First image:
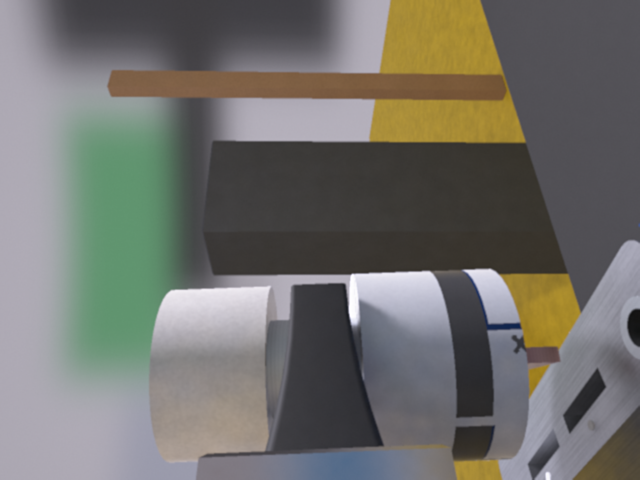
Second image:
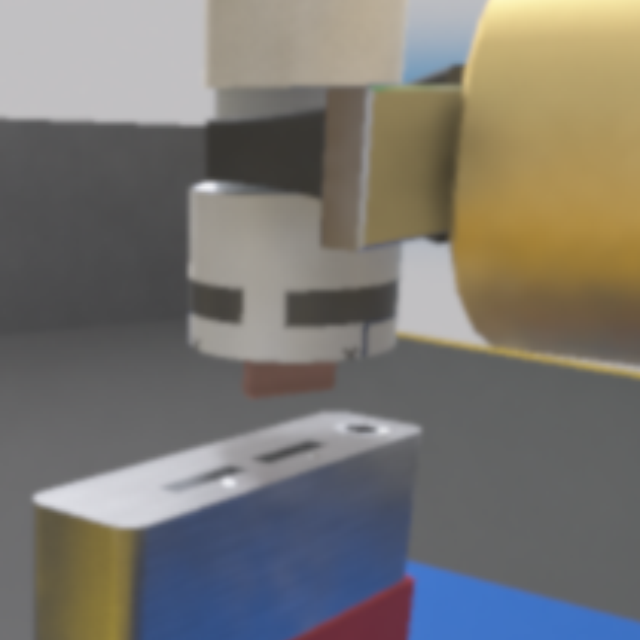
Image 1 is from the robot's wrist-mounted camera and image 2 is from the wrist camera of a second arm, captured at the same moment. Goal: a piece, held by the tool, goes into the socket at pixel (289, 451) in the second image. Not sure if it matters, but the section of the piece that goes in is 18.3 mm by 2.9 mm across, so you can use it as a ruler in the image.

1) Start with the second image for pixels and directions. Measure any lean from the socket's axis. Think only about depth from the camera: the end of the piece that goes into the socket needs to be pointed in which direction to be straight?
Toward the camera

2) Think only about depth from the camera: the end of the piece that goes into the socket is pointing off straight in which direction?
Away from the camera

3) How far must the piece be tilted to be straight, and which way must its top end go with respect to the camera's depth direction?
2.5 degrees, top end away from the camera

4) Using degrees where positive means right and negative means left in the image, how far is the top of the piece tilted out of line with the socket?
-1.7°

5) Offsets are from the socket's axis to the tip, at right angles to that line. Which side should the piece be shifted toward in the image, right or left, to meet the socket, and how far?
Right, 0.9 mm

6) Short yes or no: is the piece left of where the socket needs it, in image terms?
Yes

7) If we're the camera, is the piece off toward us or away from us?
away from us

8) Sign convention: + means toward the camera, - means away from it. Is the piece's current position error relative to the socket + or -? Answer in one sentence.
The error is -.

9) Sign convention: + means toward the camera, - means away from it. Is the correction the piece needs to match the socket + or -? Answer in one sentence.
The correction is +.
